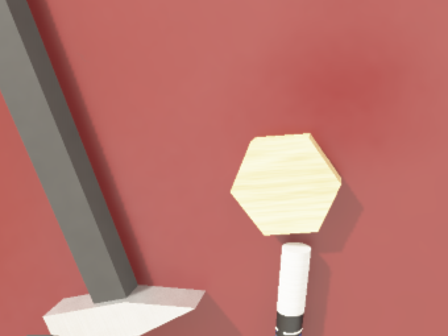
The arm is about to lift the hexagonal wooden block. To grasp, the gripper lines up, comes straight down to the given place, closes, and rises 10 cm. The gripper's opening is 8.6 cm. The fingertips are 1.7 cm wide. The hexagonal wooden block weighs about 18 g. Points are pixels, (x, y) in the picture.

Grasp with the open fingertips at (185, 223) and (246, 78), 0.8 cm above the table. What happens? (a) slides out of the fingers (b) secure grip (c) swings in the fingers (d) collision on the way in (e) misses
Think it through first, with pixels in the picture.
Way in: clear.
Between the pads: nothing. They close 0.6 cm to the side of it.
Answer: e
